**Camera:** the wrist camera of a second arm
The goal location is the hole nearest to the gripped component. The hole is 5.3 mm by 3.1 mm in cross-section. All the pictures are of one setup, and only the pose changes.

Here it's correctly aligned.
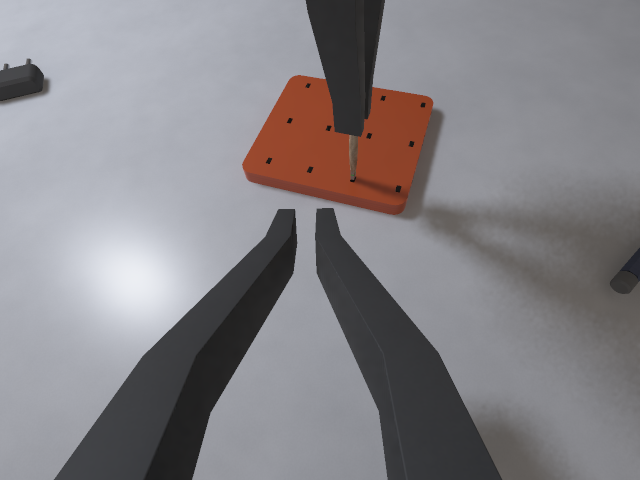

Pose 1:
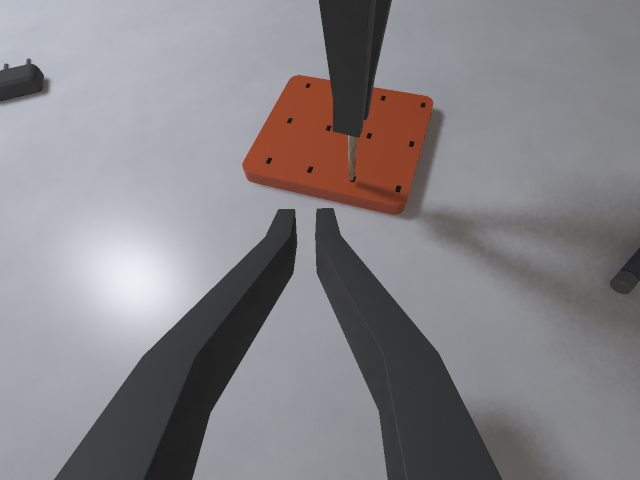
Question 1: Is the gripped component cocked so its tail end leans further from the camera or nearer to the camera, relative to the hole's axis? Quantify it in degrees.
0.0°
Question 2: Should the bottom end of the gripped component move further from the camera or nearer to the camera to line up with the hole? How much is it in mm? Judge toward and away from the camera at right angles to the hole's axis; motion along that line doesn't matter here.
further, 2.8 mm
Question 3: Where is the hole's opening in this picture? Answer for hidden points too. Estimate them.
(353, 179)
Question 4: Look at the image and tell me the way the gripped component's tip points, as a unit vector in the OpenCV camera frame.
[0.06, 0.52, 0.85]

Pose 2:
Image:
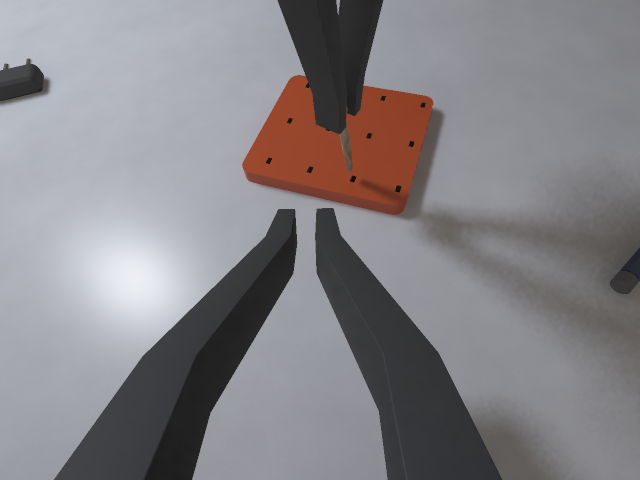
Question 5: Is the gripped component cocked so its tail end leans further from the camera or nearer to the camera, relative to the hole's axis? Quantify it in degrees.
nearer, 3.3°
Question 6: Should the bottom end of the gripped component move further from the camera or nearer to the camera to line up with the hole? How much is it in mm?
nearer, 0.6 mm
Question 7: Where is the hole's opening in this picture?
(353, 179)
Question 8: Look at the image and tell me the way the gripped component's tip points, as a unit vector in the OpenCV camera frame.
[0.17, 0.46, 0.87]

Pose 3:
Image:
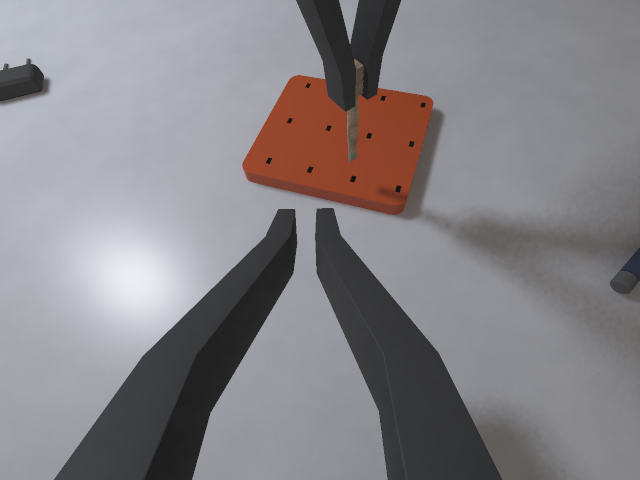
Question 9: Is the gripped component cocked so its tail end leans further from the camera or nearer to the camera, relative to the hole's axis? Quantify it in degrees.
0.0°
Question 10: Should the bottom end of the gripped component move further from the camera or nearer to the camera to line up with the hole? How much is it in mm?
further, 1.7 mm
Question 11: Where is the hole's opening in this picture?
(353, 179)
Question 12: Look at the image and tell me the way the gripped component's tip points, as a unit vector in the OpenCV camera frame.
[0.06, 0.52, 0.85]

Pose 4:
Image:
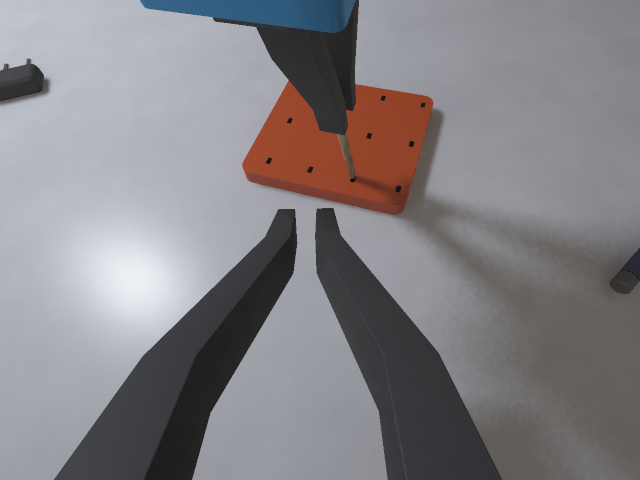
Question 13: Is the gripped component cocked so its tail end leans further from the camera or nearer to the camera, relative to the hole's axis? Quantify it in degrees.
further, 2.9°
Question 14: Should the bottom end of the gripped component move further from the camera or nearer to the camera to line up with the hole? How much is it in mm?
nearer, 1.2 mm
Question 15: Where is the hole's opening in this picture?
(353, 179)
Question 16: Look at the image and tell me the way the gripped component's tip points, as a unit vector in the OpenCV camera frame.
[0.25, 0.55, 0.80]

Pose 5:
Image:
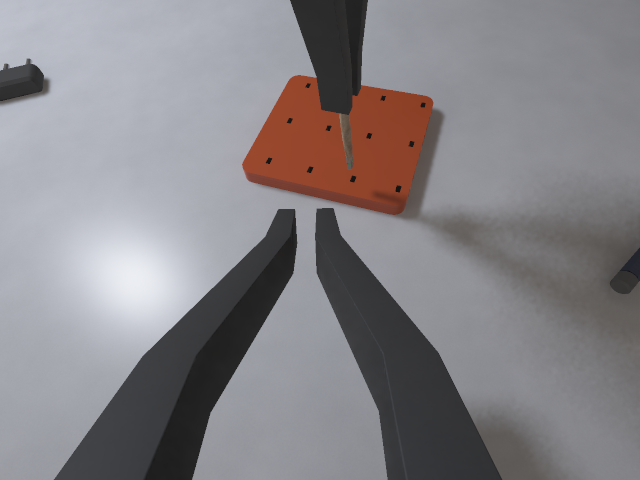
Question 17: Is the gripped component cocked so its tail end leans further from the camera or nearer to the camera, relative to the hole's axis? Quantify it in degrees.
further, 6.0°
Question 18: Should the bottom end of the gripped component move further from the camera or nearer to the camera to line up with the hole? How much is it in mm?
further, 5.6 mm
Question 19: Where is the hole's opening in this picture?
(353, 179)
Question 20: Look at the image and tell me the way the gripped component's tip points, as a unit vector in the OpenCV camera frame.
[0.15, 0.60, 0.78]

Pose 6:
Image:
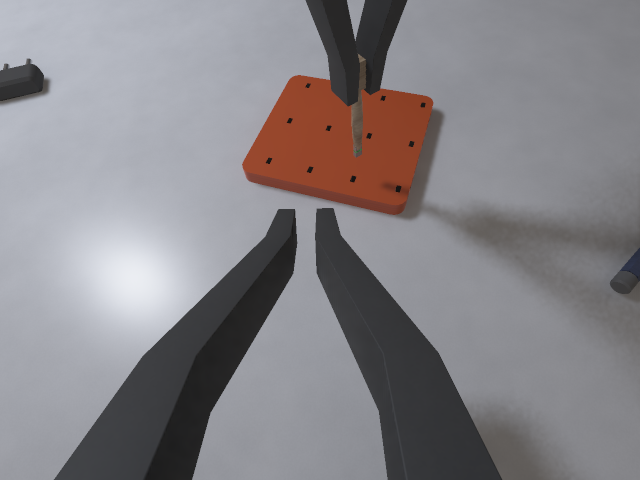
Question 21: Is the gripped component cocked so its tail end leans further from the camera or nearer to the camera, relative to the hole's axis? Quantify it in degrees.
further, 1.1°
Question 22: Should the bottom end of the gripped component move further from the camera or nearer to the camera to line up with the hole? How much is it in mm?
nearer, 2.2 mm
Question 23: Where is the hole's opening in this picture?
(353, 179)
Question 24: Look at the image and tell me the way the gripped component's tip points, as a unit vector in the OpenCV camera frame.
[0.09, 0.53, 0.84]

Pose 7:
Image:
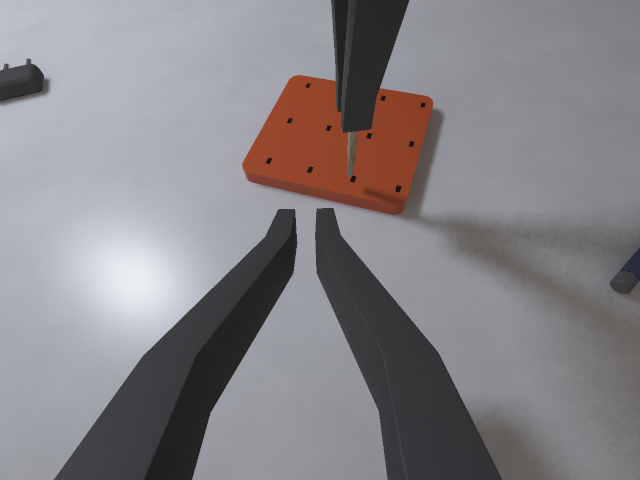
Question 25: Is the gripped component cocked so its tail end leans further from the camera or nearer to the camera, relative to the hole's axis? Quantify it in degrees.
nearer, 0.4°
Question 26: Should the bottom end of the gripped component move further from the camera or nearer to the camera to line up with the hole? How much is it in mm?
further, 5.6 mm
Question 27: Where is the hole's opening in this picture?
(353, 179)
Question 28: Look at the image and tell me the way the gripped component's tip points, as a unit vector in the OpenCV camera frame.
[0.02, 0.51, 0.86]
